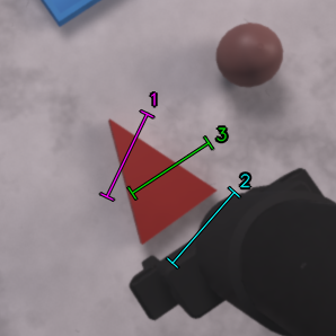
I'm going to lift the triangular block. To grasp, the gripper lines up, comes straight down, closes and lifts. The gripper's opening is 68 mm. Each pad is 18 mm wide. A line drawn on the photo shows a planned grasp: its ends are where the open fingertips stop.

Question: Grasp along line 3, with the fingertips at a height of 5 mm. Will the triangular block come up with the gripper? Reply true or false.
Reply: false
